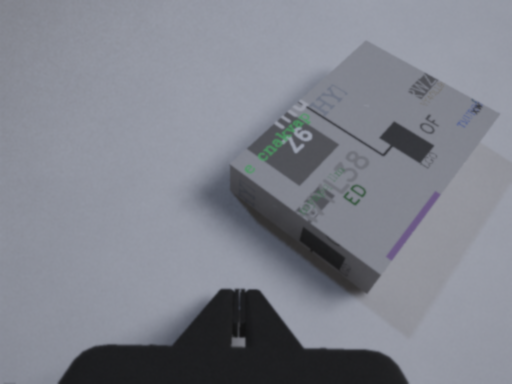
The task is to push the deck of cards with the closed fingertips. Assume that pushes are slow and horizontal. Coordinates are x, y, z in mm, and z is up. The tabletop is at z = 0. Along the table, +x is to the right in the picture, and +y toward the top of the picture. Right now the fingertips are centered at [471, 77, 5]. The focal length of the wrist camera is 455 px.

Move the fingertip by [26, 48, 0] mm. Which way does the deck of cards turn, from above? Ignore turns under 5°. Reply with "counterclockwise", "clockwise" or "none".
clockwise

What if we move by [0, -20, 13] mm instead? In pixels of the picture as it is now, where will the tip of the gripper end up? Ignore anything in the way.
[239, 343]

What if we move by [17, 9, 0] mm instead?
[287, 272]

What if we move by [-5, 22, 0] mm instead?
[227, 239]
